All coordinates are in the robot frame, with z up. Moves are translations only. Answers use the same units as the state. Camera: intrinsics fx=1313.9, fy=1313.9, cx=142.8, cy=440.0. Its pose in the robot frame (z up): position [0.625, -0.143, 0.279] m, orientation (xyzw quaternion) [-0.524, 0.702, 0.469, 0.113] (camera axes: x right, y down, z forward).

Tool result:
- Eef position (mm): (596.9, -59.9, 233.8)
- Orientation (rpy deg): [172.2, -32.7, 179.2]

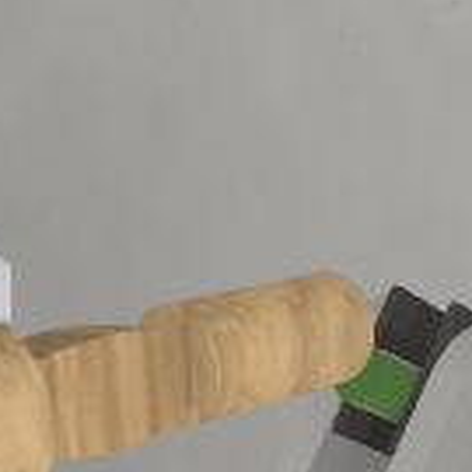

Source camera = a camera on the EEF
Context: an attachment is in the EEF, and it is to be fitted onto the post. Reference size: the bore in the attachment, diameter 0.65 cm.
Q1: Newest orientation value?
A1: [172.2, -32.7, 179.2]

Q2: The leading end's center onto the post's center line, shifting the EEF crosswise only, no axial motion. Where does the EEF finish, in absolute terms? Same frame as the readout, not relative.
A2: (594.6, -60.3, 236.0)

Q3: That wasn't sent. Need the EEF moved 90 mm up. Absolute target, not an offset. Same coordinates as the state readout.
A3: (596.9, -59.9, 323.8)
